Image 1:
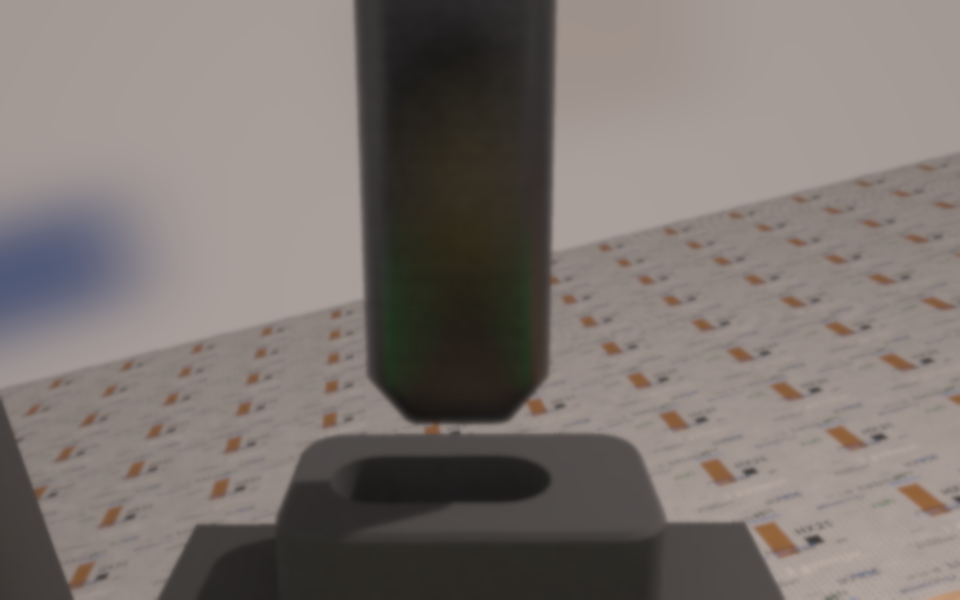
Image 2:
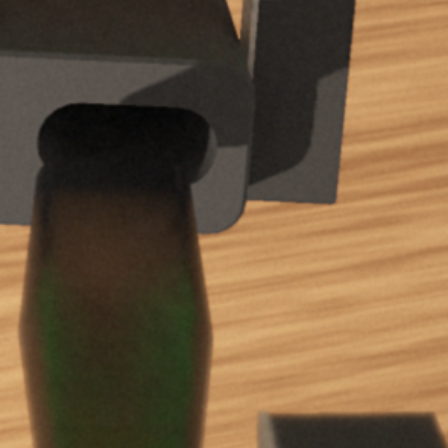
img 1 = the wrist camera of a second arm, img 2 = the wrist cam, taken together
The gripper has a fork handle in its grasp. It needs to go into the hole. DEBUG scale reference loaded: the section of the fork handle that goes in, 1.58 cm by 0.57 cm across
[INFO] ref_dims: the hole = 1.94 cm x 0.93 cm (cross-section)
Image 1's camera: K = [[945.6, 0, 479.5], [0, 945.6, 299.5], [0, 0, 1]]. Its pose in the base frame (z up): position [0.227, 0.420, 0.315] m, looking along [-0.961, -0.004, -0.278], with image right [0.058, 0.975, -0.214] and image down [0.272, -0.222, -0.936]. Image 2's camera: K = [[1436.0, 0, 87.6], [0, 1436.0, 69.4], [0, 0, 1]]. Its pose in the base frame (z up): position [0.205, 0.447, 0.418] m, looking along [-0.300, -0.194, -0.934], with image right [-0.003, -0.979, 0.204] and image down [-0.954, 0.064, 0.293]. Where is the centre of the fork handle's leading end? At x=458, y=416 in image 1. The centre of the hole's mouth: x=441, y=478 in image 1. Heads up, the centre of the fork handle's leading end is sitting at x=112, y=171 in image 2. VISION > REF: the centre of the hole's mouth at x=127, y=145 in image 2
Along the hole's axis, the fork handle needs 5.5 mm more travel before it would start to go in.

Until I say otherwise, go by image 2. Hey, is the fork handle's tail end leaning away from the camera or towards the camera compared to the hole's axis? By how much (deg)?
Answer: 0 degrees
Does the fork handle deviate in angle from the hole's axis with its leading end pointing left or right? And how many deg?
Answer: 0 degrees
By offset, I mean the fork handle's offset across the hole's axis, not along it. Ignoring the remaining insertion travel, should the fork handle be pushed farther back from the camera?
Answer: No.
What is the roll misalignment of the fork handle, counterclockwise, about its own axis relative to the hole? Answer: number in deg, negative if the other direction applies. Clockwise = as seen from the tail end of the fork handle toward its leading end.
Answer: 0
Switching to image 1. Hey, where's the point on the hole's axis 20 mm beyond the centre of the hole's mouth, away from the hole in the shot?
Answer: x=439, y=256
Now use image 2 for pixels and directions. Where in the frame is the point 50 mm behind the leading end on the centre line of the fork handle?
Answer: x=117, y=435
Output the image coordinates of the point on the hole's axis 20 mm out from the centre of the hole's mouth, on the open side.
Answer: x=130, y=220
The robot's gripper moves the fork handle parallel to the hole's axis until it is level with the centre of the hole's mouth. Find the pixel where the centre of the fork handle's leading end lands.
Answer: x=112, y=152
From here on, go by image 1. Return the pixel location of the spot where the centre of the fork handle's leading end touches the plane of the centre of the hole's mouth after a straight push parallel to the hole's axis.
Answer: x=458, y=473
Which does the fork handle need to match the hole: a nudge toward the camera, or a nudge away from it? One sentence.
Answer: It needs a nudge toward the camera.
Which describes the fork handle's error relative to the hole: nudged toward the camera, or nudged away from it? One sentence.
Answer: It's nudged away from the camera.
